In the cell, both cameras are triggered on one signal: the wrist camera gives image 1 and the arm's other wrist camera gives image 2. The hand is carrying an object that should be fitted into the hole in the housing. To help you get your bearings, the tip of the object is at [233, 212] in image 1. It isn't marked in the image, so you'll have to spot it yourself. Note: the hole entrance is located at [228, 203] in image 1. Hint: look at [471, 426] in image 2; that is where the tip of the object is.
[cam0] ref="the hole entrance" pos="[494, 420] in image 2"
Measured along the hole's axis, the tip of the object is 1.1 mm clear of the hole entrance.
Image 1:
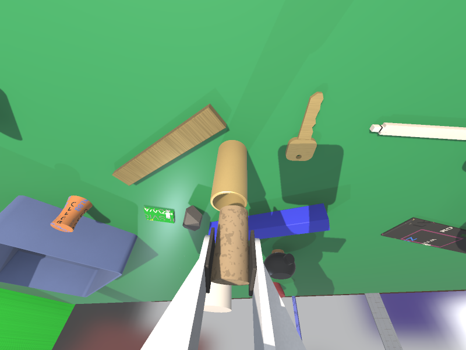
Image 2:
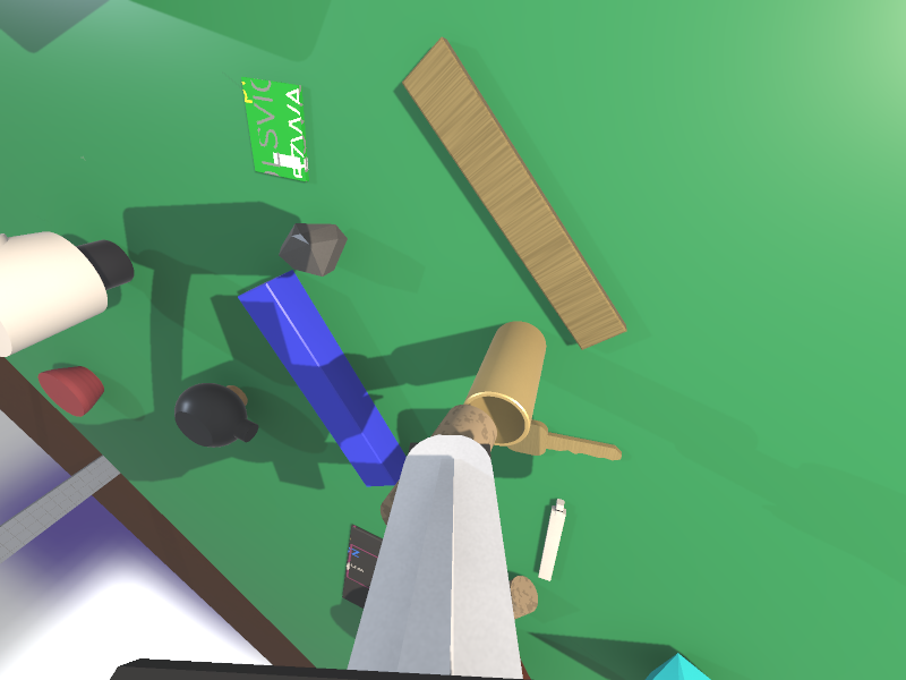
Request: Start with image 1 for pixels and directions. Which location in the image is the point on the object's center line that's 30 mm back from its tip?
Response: [230, 266]
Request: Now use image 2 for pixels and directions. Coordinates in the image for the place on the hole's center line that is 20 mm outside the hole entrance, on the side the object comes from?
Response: [477, 471]
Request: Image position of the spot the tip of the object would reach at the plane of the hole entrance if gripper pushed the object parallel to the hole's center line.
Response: [472, 423]
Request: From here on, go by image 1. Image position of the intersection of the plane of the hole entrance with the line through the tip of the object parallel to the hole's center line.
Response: [233, 210]
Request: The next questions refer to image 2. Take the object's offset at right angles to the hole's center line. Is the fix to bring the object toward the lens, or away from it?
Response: Toward the lens, 4.9 mm.
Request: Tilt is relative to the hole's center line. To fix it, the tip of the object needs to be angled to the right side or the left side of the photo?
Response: It needs to be angled to the left side.
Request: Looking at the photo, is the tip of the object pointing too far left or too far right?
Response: It's pointing too far right.
